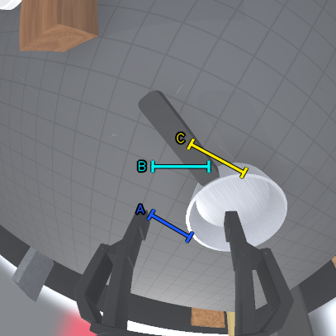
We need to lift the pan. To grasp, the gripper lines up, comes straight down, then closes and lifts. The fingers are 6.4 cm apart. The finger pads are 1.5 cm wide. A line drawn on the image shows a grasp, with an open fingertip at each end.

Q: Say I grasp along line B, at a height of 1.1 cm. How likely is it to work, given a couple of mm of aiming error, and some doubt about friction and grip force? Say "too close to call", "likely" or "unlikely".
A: unlikely
